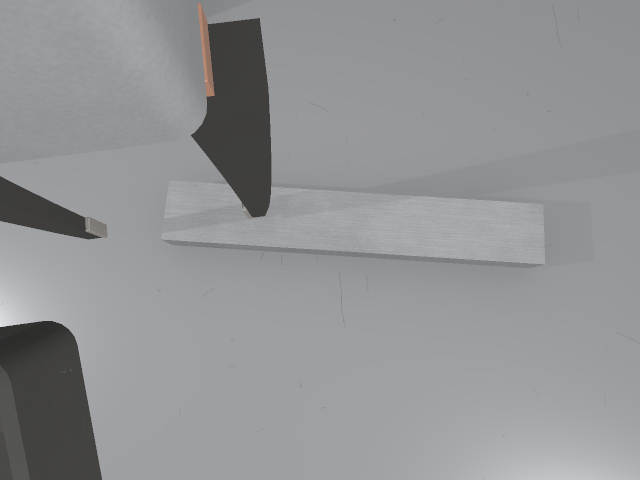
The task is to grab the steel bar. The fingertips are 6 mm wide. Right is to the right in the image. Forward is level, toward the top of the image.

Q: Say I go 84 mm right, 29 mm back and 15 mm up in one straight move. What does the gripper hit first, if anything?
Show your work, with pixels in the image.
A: Path of the gripper's tip: (178, 222) to (361, 280)
Height above the table: 24 mm to 39 mm
Nothing is in the way.
Answer: Nothing
